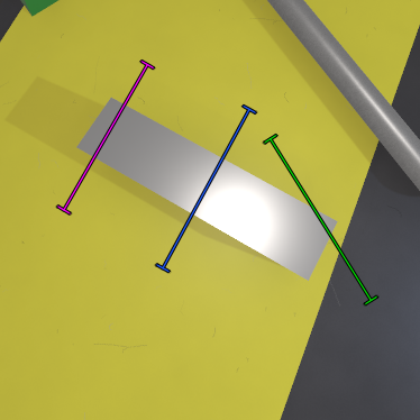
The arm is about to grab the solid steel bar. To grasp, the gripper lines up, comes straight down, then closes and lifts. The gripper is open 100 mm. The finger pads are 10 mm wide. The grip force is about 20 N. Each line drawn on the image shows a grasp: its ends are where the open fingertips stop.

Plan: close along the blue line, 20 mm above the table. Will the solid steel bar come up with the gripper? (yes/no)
yes
